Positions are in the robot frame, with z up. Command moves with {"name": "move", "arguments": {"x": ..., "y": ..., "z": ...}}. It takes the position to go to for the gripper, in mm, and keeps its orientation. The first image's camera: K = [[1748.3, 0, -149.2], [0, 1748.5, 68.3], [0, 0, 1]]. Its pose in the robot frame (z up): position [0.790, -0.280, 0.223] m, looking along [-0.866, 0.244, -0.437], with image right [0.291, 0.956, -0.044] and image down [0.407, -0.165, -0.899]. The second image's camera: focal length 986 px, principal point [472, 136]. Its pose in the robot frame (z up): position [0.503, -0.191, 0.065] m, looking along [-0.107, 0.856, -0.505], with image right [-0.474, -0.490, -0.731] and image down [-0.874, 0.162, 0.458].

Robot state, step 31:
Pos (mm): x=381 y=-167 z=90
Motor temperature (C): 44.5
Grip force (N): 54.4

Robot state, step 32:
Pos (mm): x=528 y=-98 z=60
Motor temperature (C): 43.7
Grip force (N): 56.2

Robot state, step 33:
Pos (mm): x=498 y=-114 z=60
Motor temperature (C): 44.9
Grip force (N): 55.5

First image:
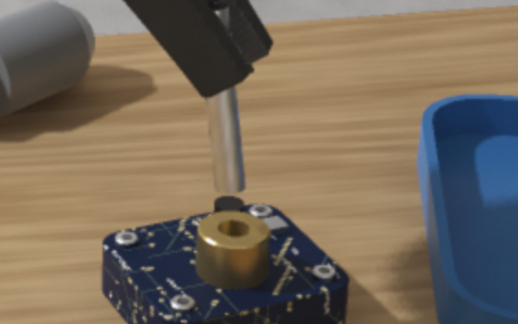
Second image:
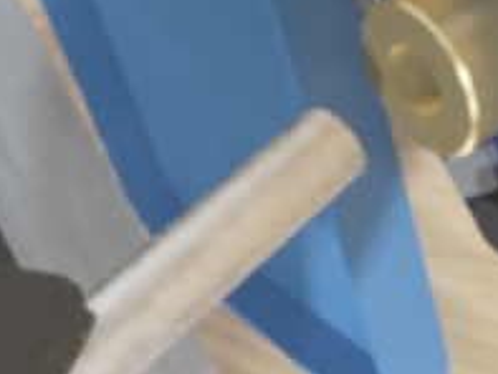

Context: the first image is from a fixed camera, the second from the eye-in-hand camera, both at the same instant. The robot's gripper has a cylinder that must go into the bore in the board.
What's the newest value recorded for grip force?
55.5 N

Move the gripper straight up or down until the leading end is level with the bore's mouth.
{"name": "move", "arguments": {"x": 498, "y": -114, "z": 50}}
